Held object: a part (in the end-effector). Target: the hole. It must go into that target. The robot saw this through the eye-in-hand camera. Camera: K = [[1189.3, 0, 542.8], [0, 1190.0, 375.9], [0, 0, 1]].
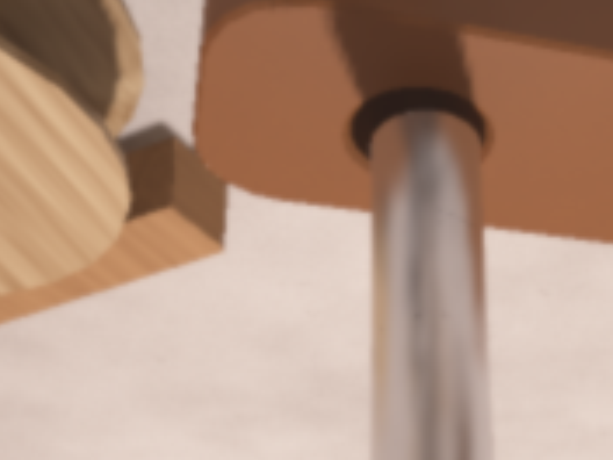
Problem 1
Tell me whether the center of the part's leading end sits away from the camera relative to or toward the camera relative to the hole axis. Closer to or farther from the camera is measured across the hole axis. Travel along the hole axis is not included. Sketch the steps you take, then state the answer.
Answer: Leading end at (426, 138), hole at (418, 138)
Gap along the axis ≈ 2.1 mm
Pushed straight in, it lands at (425, 122)
Its miss has a component of 15.6 px toward the camera
Scale that way ≈ 5.96 px/mm
Offset = 15.6 / 5.96 = 2.6 mm
Final answer: Toward

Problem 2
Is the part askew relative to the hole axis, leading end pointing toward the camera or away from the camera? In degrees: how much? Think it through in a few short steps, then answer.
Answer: If it were straight, the part would be seen about 51° from end-on
It's seen about 51° from end-on
Its back end leans 51 - 51 = 0°
Final answer: 0 degrees

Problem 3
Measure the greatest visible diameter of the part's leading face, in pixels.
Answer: 86 px

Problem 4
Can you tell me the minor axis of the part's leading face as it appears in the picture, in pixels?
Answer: 55 px

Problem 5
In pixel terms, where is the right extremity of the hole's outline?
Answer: (487, 138)

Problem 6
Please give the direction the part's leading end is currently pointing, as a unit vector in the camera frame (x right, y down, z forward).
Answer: [-0.06, -0.89, 0.46]

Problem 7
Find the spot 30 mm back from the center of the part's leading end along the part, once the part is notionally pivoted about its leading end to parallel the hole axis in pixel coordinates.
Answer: (431, 389)

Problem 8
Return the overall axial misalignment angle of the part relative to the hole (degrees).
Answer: 0 degrees

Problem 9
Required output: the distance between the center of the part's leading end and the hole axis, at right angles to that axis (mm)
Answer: 2.7 mm
